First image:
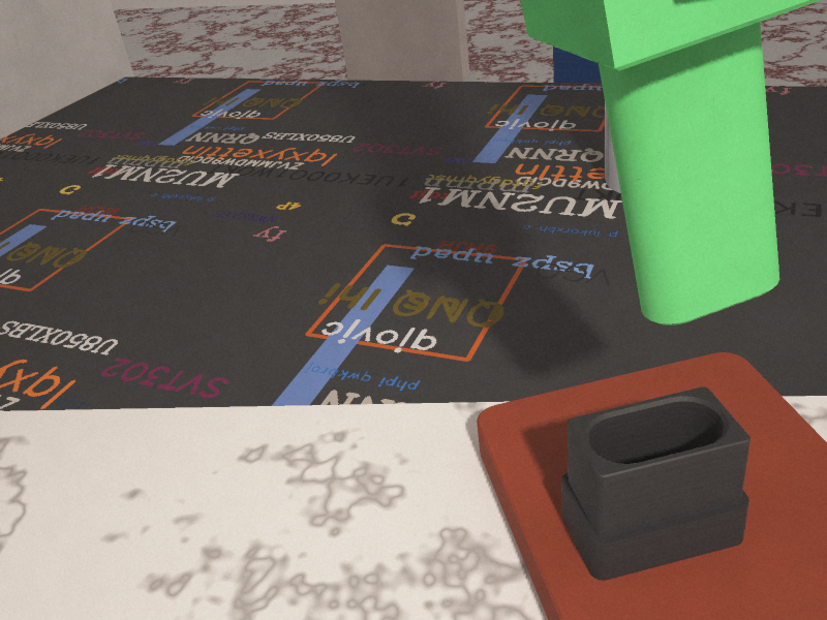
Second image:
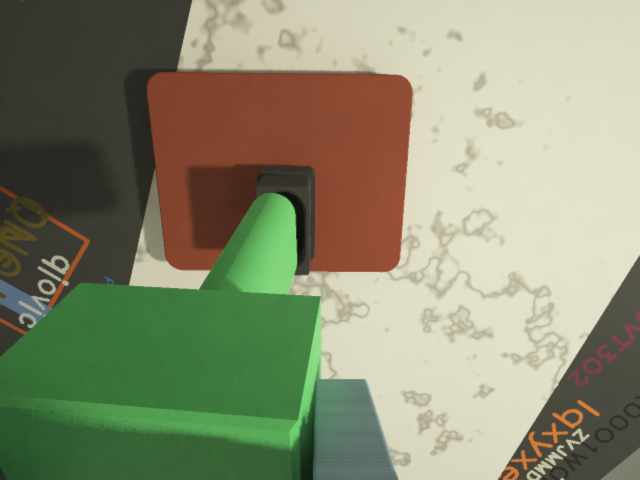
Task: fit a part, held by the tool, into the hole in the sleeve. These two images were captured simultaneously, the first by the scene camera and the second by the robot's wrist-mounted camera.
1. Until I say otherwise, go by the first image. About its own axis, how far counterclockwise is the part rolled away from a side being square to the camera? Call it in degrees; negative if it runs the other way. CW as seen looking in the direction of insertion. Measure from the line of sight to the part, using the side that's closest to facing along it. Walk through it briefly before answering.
Across its tip, its midline runs from [651, 319] to [768, 276]
Square to the camera, that would run from [644, 305] to [779, 289]
So it's rolled about 26° counterclockwise
Answer: +26
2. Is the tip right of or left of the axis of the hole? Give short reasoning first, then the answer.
Tip at [710, 297], hole at [656, 428]
Gap along the axis ≈ 39.0 mm
Pushed straight in, it lands at [697, 420]
Its miss has a component of 41.0 px right
Scale that way ≈ 3.98 px/mm
Offset = 41.0 / 3.98 = 10.3 mm
Answer: right
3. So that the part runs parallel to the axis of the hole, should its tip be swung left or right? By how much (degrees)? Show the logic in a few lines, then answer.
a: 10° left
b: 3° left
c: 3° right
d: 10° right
Tip at [710, 297]
50 mm back along its center line: [684, 96]
If it were straight, that would be at [730, 93]
The difference has a component of 45.5 px left
At about 5.12 px/mm, that's 45.5 / 5.12 = 8.9 mm
Its rear end leans asin(8.9 / 50) = 10° that way, so its tip points right
Answer: a
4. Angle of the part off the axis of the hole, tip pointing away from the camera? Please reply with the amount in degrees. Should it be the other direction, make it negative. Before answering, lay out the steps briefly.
If it were straight, the part would be seen about 57° from end-on
It's seen about 59° from end-on
Its rear end leans 59 - 57 = 2° farther from the camera, so its tip points closer to the camera
Answer: -2
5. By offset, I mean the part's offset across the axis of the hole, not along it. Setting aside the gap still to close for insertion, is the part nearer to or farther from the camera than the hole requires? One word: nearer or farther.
farther
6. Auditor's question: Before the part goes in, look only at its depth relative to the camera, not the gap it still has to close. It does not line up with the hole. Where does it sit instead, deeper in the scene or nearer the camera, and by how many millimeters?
Deeper in the scene, 5.3 mm
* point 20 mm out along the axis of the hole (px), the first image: [659, 369]
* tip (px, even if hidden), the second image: [275, 236]
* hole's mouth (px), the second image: [283, 232]
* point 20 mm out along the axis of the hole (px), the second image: [279, 248]
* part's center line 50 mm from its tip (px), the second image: [235, 328]
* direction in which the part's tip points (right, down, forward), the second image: [0.11, -0.46, 0.88]
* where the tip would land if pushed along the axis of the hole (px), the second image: [283, 207]
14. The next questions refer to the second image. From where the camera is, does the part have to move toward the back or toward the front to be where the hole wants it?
back
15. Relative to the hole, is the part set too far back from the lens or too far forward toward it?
Too far forward toward the lens, 11.3 mm.
